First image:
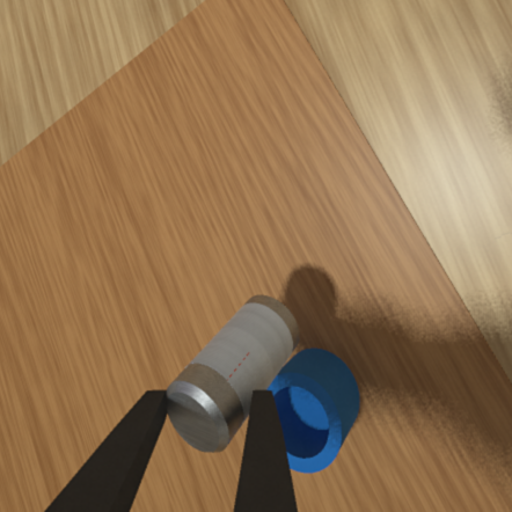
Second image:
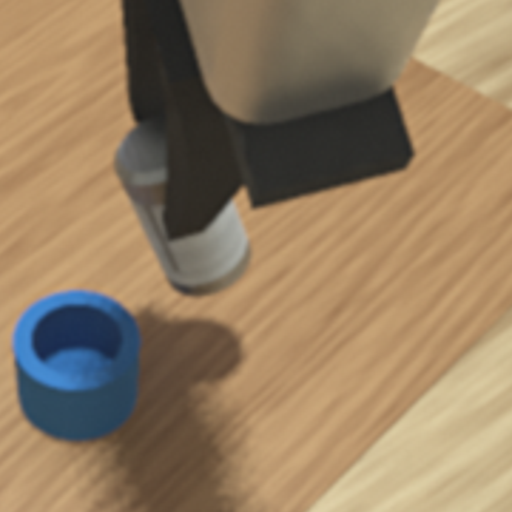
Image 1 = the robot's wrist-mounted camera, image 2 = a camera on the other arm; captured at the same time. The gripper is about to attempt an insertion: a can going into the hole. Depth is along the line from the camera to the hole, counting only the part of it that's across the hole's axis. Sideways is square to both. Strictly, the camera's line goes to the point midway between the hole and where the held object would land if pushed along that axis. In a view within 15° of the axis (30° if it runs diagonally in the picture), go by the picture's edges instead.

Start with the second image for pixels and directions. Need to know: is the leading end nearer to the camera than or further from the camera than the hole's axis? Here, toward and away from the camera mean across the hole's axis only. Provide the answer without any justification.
further
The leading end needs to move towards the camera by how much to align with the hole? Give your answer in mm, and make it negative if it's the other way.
17.9
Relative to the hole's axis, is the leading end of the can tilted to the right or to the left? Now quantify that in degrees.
right, 21°
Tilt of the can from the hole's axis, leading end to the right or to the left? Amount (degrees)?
right, 21°
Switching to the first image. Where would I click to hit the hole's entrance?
(297, 421)
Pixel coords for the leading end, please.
(274, 320)
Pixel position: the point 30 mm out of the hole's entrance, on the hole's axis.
(260, 472)
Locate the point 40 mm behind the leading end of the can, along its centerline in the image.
(203, 407)
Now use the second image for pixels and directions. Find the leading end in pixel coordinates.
(210, 267)
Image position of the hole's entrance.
(76, 338)
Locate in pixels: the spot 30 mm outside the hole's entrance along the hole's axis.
(74, 261)
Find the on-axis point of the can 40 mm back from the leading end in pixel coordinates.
(163, 158)
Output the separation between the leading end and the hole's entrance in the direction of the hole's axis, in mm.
10.4 mm
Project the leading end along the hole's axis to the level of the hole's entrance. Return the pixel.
(207, 293)
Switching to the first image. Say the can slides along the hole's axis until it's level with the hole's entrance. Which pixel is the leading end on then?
(285, 311)
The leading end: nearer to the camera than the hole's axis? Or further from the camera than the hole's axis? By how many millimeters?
nearer, 25.3 mm
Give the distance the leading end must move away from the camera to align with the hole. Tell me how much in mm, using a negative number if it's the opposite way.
25.3
